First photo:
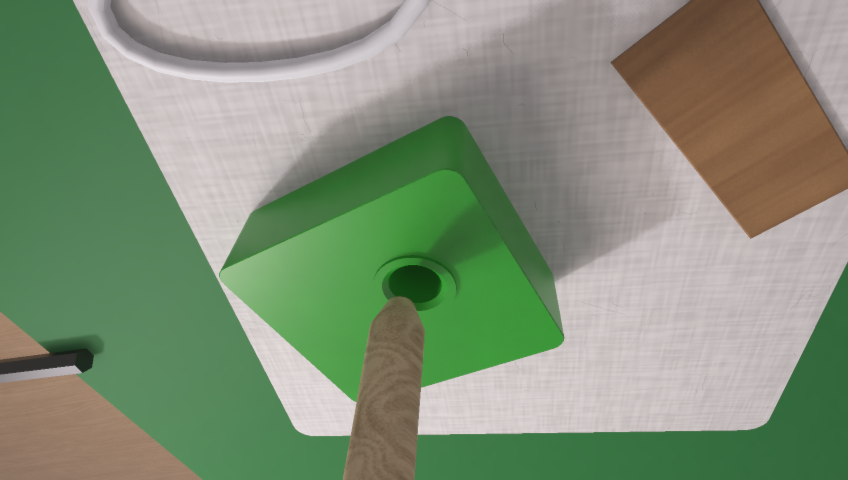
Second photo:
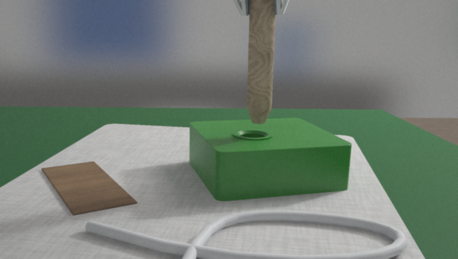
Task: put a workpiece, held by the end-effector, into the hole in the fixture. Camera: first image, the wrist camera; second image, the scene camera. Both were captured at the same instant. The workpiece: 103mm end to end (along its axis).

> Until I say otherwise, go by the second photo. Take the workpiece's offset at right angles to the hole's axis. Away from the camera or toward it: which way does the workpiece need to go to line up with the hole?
away
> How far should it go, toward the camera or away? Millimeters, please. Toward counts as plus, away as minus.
-0.9 mm
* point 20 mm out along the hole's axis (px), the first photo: (409, 333)
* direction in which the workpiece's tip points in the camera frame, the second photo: [-0.02, 0.97, 0.23]
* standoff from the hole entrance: 8.8 mm
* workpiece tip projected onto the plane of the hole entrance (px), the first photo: (402, 287)
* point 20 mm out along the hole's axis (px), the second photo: (253, 106)
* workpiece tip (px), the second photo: (258, 122)
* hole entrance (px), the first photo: (414, 288)
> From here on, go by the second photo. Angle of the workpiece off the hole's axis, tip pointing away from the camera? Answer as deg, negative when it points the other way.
0
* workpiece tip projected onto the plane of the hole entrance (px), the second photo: (258, 134)
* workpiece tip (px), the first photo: (400, 306)
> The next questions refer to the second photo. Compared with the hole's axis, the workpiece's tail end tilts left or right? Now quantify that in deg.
0°
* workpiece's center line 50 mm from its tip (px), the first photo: (383, 446)
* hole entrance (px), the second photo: (252, 133)
